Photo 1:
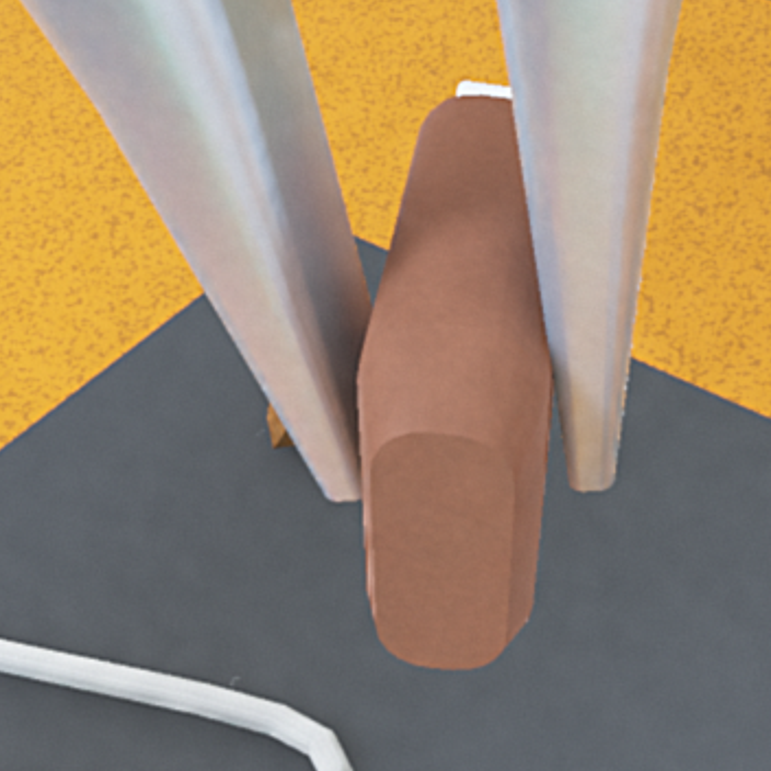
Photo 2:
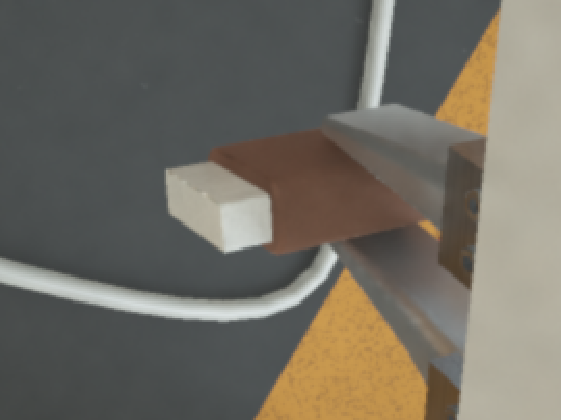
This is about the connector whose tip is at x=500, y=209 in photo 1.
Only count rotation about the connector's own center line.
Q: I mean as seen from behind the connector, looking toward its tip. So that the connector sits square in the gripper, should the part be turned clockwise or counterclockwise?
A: Counterclockwise
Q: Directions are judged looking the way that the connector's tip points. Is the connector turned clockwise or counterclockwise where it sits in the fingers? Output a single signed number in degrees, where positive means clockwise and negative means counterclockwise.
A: 10.9
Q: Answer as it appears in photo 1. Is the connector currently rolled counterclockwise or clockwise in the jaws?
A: Clockwise
